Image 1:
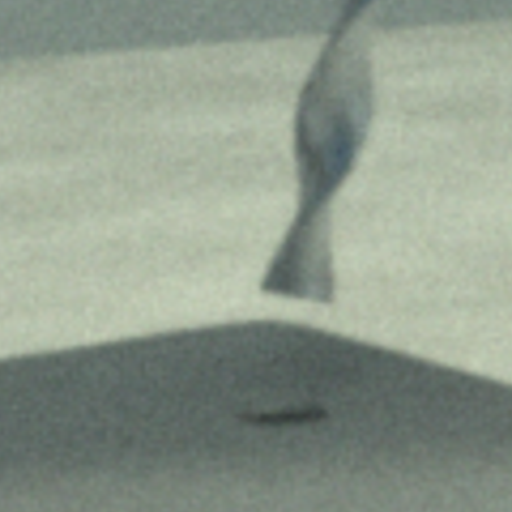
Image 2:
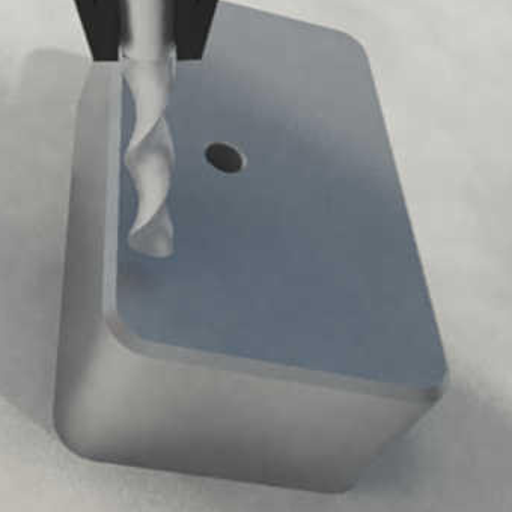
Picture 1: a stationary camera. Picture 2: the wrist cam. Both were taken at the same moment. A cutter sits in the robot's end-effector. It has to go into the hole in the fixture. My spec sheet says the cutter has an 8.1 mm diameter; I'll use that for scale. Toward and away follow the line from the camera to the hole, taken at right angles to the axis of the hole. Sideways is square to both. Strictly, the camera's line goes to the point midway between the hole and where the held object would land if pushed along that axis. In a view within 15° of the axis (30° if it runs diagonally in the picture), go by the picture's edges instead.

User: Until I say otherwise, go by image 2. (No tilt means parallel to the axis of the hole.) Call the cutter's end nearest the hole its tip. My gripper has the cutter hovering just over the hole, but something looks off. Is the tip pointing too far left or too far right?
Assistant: Too far right.

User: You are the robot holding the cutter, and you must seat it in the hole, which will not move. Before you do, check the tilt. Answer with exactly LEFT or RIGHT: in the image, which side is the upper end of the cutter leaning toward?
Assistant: LEFT

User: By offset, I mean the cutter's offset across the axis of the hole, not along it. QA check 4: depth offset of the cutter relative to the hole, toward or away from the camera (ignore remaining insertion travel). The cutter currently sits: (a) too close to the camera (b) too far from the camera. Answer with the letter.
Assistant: a

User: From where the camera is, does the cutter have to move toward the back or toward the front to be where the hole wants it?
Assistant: back

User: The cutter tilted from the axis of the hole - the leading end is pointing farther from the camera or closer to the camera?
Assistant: Farther

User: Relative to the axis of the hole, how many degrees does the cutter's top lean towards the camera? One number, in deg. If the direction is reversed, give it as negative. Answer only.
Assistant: 7
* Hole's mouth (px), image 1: (286, 413)
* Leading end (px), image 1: (296, 297)
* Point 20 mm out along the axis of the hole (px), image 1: (271, 210)
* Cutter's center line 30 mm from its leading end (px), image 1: (353, 17)
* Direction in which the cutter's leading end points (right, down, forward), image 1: [-0.19, 0.98, 0.08]
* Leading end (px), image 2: (150, 247)
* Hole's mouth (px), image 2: (225, 155)
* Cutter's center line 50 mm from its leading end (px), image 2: (146, 24)
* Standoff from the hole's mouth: 5 mm
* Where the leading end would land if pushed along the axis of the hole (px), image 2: (142, 263)
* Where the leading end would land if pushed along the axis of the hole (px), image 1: (299, 341)

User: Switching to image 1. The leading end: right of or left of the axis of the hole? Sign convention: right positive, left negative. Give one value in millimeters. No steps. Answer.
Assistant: 2

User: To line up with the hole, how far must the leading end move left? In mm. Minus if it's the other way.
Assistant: 2
